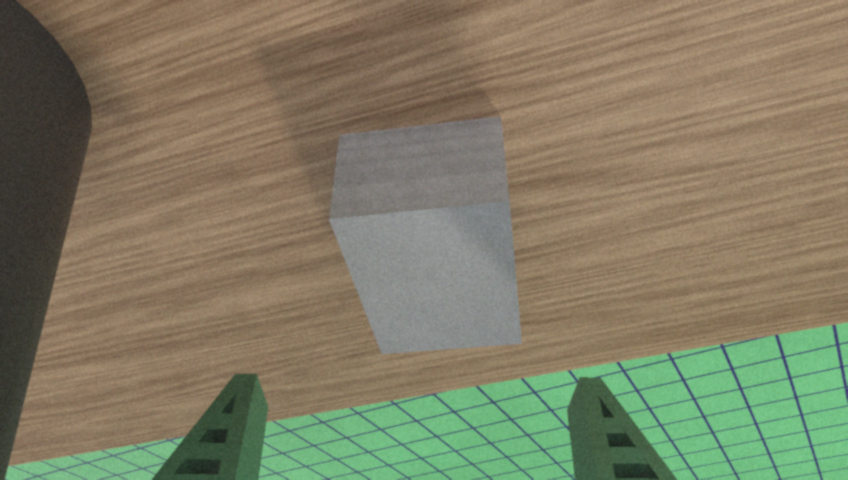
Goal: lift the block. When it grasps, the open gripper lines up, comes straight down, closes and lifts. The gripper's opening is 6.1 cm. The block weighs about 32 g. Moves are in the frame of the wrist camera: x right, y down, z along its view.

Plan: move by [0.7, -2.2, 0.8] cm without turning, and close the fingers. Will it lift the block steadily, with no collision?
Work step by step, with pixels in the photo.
Open fingertips: [307, 277] and [600, 281]
Their height above the table: 2.0 cm
Way in: clear.
The fingers overlap it by 0.3 cm from their tips.
Width at the pads: 3.4 cm
Once gripped, the pads press on it about 5° from head-on.
Weight: about 32 g
Center of mass: [436, 245], 0.1 cm horizontally from the middle of where it's gripped
The pads can hold that.
Answer: Yes.
